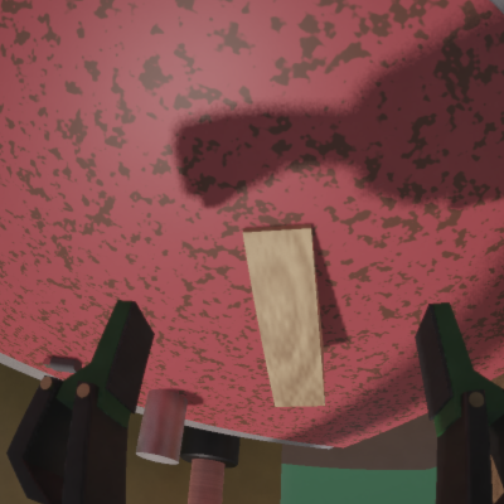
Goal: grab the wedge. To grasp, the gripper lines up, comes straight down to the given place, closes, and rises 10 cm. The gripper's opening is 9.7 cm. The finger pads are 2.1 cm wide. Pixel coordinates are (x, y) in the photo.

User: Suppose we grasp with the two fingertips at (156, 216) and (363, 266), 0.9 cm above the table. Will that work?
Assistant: No
